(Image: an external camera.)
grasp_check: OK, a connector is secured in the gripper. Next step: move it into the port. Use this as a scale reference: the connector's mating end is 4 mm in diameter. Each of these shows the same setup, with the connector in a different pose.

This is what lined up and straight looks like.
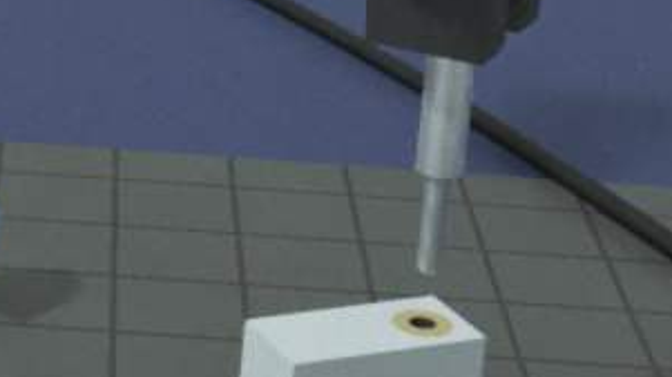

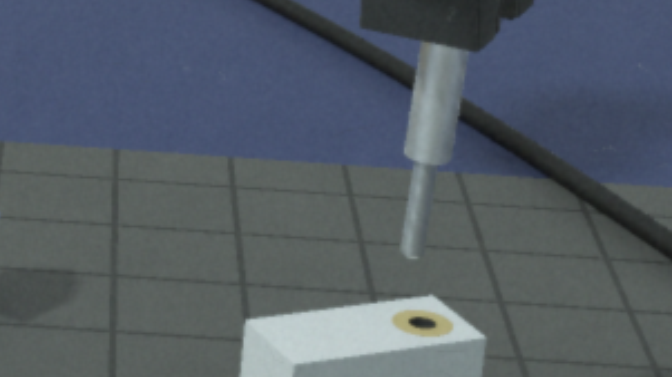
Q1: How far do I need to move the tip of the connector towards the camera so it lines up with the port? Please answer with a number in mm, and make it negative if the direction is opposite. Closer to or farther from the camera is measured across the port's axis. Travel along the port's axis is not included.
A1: 0.9
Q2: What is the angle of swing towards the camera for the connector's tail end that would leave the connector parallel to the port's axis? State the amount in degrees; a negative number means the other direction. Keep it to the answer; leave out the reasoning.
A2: -1
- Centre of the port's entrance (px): (422, 323)
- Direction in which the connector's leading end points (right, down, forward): [-0.11, 0.96, 0.27]

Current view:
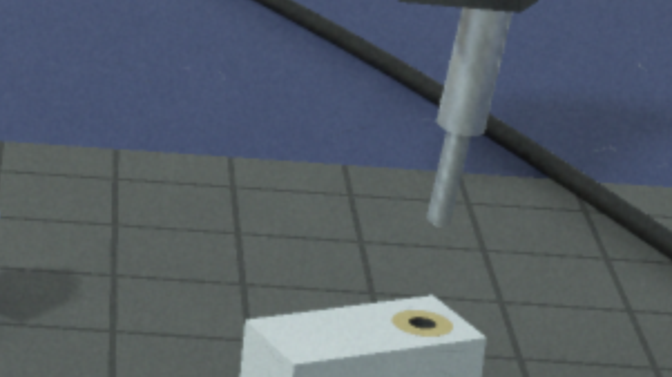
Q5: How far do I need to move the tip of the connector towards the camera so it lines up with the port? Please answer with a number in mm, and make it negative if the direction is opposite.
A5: -3.5
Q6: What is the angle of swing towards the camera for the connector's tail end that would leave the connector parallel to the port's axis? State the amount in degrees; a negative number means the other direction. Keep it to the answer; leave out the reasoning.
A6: -5
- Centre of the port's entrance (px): (422, 323)
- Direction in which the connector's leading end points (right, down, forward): [-0.16, 0.93, 0.34]

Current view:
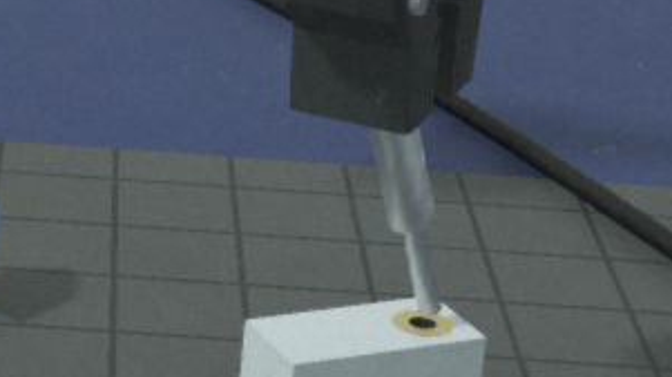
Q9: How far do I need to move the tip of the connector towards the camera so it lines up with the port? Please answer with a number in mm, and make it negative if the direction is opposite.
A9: -0.3
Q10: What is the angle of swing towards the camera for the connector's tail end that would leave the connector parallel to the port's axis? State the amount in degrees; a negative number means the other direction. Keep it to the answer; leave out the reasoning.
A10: -10
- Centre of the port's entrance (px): (422, 323)
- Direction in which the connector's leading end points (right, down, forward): [0.21, 0.90, 0.37]

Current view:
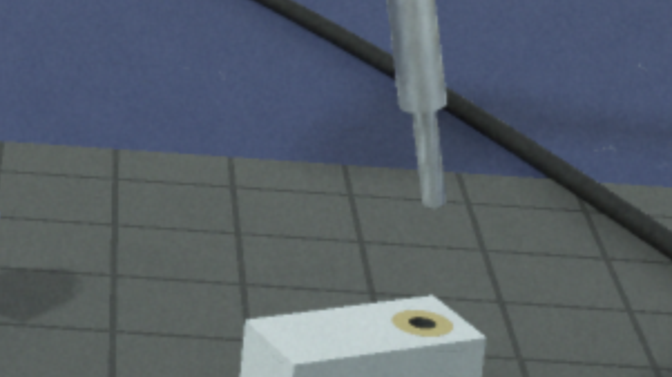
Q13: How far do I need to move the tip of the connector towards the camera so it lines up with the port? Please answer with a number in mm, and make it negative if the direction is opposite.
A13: 1.5
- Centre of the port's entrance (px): (422, 323)
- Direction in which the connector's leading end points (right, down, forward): [0.14, 0.96, 0.25]

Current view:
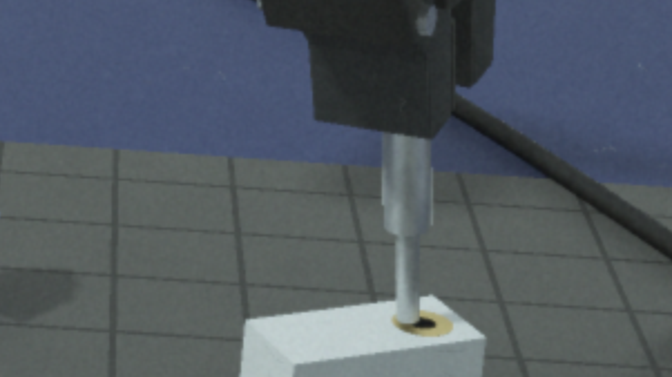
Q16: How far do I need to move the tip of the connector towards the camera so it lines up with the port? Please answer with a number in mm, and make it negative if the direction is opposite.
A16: -1.0
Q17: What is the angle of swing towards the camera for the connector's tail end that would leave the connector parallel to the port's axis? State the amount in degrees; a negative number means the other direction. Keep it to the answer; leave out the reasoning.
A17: -7
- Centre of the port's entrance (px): (422, 323)
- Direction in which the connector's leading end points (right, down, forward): [0.04, 0.94, 0.34]

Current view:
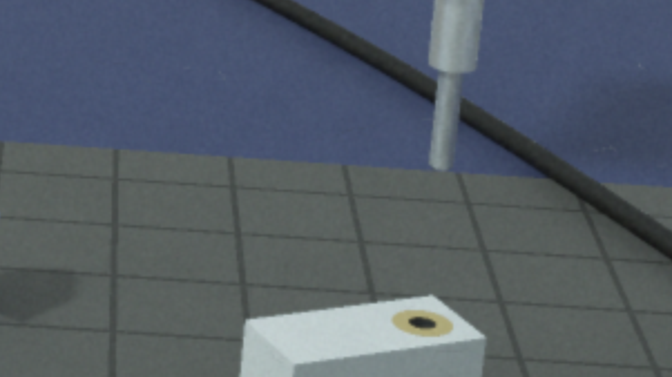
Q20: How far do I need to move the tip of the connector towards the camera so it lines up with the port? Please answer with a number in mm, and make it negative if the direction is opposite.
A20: -0.1
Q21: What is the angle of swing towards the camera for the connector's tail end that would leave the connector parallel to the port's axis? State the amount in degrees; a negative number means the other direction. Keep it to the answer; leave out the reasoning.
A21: 0
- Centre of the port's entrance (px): (422, 323)
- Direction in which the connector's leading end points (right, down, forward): [-0.07, 0.97, 0.25]

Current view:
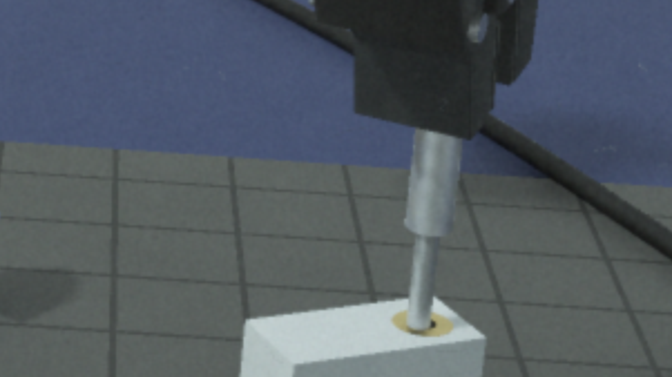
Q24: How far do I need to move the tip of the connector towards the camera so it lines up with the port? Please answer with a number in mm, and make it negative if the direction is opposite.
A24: -2.2
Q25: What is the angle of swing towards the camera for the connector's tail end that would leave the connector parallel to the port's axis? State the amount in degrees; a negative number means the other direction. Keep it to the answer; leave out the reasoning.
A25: 0
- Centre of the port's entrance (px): (422, 323)
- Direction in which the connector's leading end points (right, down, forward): [-0.07, 0.97, 0.25]
